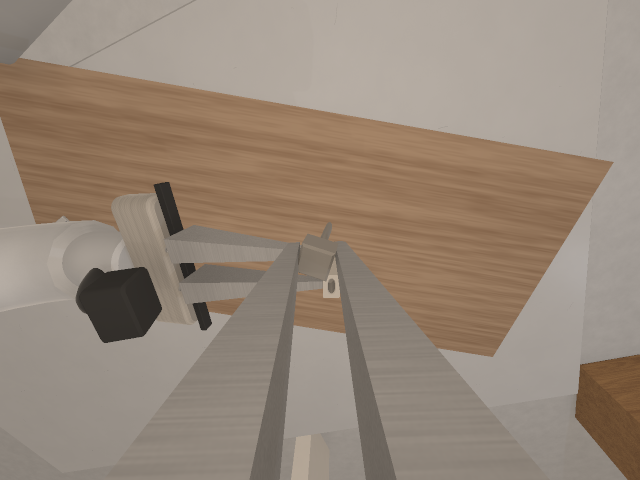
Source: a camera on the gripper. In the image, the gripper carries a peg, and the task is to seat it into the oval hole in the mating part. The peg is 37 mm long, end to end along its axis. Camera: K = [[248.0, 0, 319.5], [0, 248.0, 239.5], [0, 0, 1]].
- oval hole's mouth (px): [331, 286]
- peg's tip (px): [327, 230]
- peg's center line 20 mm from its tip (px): [321, 245]
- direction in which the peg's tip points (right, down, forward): [0.18, -0.40, 0.90]
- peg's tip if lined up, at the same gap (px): [331, 289]
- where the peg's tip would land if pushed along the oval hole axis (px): [327, 228]
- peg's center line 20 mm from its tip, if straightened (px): [329, 245]
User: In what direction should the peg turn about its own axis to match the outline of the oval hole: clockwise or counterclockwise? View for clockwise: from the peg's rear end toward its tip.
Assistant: counterclockwise
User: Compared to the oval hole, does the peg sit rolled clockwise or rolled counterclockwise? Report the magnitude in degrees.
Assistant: 16° clockwise
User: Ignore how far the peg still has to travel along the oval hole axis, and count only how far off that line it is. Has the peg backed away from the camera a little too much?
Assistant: No
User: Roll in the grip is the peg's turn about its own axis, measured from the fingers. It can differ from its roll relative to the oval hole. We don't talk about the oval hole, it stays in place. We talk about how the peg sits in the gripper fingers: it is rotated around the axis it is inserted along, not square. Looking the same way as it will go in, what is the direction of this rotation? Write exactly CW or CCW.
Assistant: CW
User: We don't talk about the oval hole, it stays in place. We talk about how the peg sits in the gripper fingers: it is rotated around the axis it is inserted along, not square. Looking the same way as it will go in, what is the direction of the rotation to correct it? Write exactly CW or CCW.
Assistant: CCW
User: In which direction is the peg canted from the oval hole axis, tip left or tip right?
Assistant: right
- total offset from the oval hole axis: 38 mm
